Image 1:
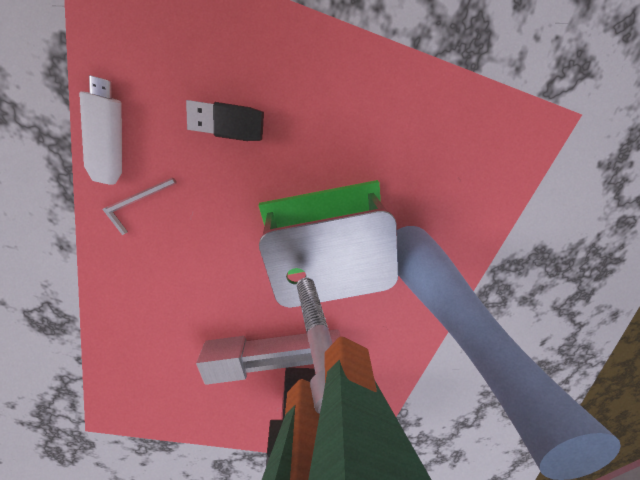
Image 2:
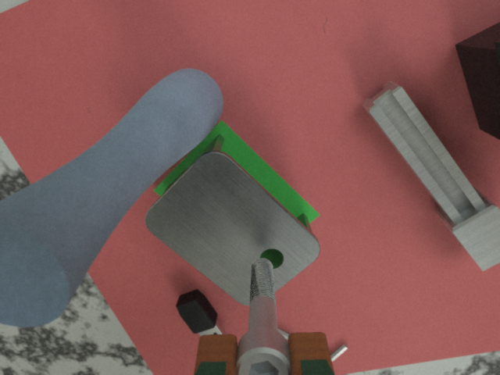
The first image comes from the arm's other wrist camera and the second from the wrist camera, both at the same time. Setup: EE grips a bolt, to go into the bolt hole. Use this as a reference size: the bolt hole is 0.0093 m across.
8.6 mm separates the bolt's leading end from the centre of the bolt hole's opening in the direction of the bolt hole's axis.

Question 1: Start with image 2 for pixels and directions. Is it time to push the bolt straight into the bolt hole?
Not yet. Swing the bolt's tail end 9° farther from the camera, pivoting on its tip. Shift the bolt 4 mm right and 2 mm farther from the camera. Then push it straight in.
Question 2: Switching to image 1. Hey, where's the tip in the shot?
(305, 284)
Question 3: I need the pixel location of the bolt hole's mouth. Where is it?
(296, 276)
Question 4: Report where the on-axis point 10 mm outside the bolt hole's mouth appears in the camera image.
(296, 290)
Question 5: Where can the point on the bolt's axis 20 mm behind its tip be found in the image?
(314, 319)
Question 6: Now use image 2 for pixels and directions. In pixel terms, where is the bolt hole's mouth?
(271, 259)
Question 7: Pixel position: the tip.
(262, 267)
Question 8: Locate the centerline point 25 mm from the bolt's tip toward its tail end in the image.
(262, 306)
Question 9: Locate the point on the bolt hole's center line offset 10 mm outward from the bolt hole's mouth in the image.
(273, 274)
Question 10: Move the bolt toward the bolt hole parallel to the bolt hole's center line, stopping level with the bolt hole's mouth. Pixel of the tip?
(261, 254)
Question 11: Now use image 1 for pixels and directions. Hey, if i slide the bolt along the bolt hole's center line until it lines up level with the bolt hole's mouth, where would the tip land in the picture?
(304, 272)
